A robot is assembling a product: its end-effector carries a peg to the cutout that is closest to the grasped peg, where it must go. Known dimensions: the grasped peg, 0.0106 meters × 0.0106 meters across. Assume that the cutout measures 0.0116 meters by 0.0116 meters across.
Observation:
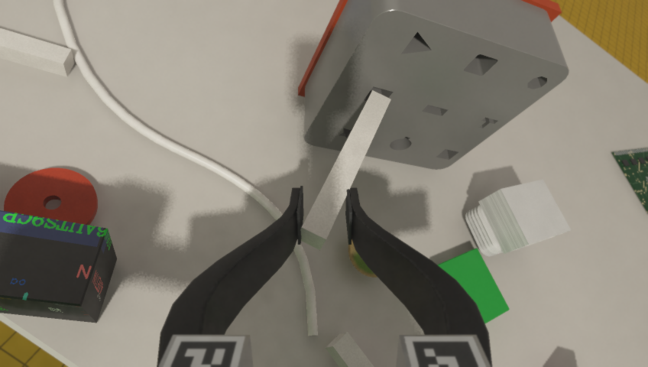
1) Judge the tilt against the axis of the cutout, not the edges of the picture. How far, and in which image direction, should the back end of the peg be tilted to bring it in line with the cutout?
20° to the right
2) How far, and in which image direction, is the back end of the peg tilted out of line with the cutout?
20° to the left
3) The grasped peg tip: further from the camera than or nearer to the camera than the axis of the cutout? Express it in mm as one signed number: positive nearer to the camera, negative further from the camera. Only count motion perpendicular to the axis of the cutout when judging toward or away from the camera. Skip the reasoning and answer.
-0.3
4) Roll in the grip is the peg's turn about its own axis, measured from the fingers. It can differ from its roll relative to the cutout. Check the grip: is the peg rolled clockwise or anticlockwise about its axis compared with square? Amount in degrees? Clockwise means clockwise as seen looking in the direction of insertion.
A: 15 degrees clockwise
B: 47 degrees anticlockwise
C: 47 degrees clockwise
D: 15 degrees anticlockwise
A
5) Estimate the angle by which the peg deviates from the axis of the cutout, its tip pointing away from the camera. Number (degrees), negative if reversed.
15
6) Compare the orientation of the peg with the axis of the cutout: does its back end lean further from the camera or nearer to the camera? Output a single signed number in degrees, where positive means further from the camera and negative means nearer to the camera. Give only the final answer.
-15
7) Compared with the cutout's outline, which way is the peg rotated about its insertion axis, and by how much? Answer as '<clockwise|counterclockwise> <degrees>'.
counterclockwise 8
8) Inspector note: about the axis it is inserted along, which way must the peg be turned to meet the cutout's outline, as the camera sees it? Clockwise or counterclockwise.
clockwise
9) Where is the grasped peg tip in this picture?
(378, 101)
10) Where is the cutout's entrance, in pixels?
(378, 96)
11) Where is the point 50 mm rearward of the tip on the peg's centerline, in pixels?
(345, 169)
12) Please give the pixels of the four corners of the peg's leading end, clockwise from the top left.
(372, 90), (391, 99), (383, 113), (365, 104)
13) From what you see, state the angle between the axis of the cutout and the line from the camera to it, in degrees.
51 degrees
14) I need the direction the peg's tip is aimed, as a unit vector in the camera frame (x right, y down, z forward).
[0.38, -0.73, 0.57]
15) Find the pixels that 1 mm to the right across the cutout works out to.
1.9
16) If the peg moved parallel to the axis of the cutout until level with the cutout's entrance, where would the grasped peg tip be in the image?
(377, 96)
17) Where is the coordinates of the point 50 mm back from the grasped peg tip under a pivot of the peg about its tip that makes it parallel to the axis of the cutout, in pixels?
(385, 187)
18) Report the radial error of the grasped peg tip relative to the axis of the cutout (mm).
0.3 mm
